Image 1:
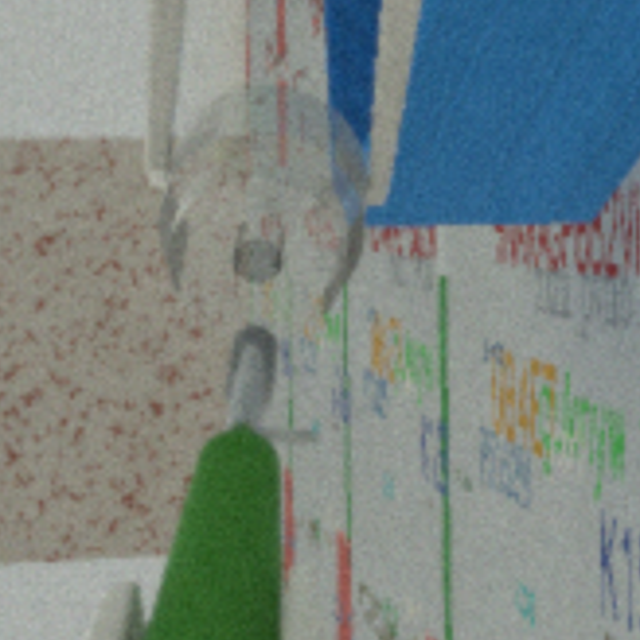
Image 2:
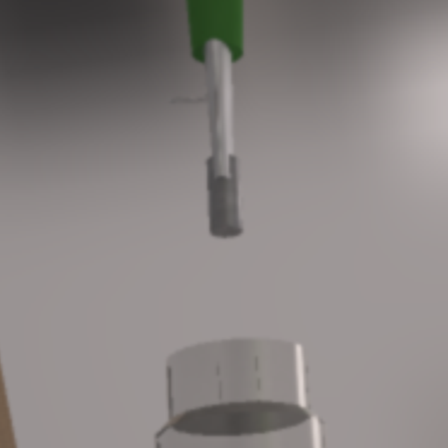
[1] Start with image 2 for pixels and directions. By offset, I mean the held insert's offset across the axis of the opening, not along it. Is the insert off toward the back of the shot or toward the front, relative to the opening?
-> Toward the back
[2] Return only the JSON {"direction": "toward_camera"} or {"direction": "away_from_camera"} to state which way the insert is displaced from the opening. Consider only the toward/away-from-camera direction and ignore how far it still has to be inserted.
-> {"direction": "away_from_camera"}
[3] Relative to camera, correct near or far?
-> Near
